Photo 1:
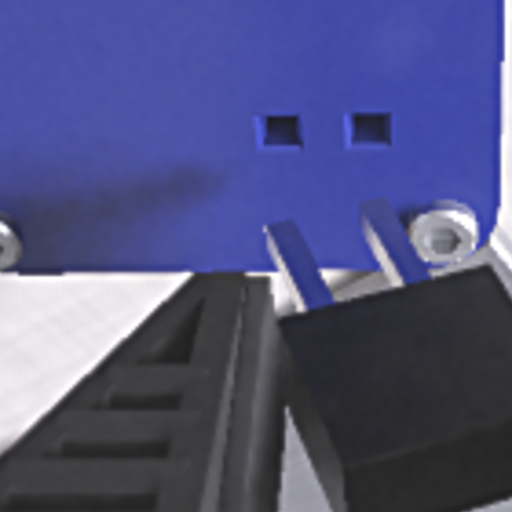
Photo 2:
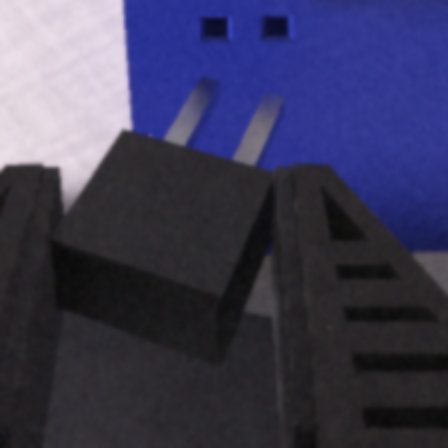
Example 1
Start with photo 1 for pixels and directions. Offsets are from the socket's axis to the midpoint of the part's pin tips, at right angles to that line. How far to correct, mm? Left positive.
0.9 mm
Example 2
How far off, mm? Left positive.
-0.9 mm
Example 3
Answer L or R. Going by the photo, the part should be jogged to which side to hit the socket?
L
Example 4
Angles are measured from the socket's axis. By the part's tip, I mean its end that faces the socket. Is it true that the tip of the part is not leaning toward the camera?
Yes
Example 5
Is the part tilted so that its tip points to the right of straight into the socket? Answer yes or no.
no
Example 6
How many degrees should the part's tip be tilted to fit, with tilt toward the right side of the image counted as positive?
21.0°
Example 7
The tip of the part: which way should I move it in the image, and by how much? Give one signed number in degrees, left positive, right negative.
-21.0°
